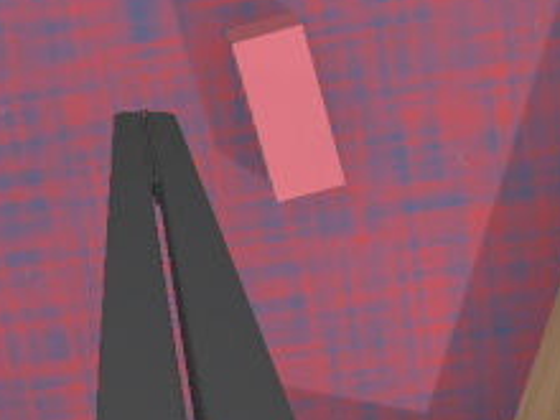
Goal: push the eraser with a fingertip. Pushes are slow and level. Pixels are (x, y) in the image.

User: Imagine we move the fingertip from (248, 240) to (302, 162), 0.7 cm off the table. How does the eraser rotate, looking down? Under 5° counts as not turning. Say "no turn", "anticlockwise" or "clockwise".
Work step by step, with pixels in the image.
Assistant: In the image, it goes mostly up.
The center of mass is at (285, 106).
The push's line passes right of the center of mass.
Pushing up, right of the center of mass, turns it counterclockwise.
Answer: anticlockwise
